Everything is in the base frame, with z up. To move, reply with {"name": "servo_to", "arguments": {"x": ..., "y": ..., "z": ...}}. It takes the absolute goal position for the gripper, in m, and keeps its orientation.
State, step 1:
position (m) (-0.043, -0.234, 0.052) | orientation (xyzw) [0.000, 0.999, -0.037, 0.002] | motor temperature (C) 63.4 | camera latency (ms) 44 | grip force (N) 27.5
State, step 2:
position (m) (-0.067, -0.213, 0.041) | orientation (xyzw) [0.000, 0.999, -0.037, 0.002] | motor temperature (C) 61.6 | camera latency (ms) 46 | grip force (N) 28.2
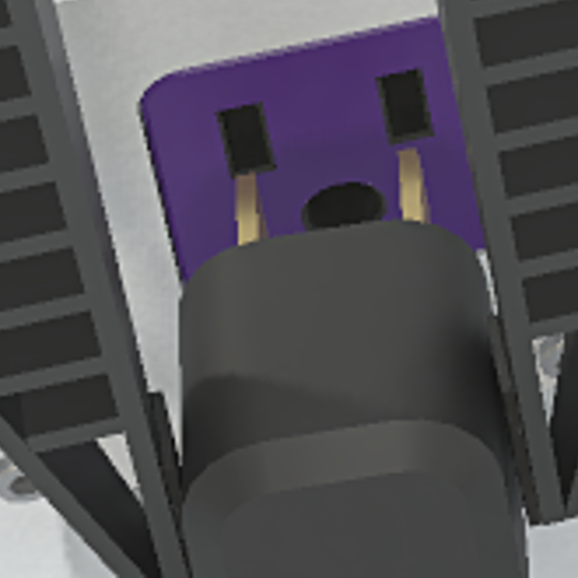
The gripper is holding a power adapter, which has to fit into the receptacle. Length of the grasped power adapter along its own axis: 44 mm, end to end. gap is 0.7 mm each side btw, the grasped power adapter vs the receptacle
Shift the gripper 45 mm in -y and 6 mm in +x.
{"name": "servo_to", "arguments": {"x": -0.061, "y": -0.258, "z": 0.041}}
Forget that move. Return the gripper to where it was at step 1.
{"name": "servo_to", "arguments": {"x": -0.043, "y": -0.234, "z": 0.052}}
